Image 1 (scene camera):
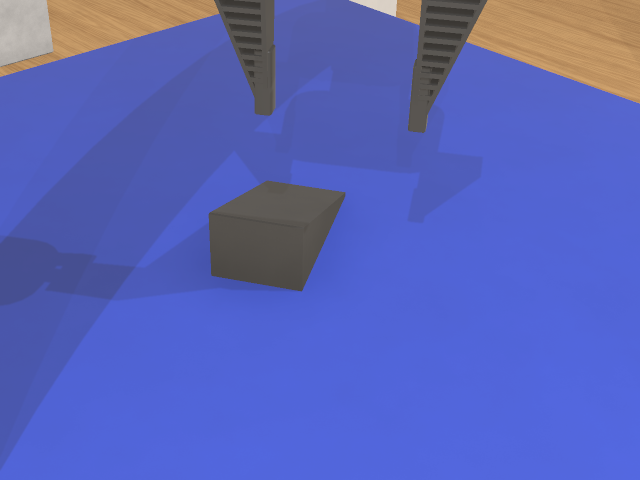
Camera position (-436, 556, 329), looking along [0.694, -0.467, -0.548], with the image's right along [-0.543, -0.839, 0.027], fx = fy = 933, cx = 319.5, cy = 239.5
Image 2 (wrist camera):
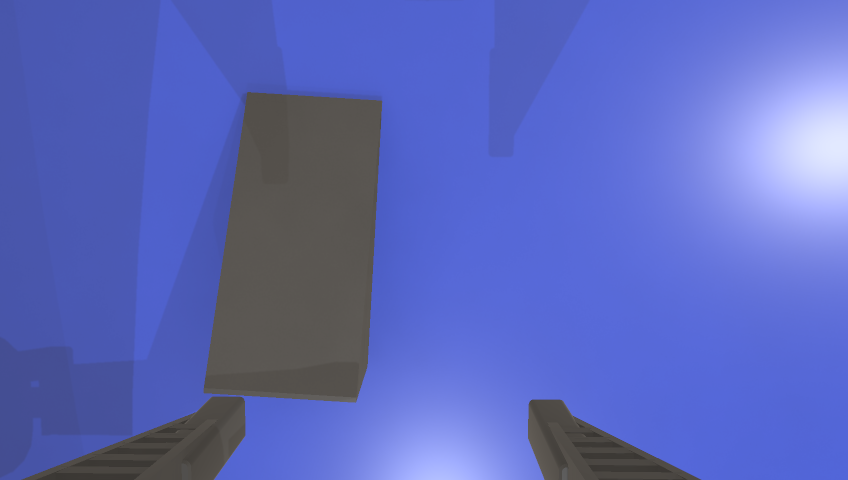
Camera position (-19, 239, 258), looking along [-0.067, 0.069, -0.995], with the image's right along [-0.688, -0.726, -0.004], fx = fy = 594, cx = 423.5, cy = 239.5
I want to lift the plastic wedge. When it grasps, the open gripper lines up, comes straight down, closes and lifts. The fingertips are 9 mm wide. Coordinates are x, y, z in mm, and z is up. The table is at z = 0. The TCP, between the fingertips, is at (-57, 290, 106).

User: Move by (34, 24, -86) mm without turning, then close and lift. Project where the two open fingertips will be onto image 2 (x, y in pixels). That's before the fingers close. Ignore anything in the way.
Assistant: (209, 315) and (392, 317)

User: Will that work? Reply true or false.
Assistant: true
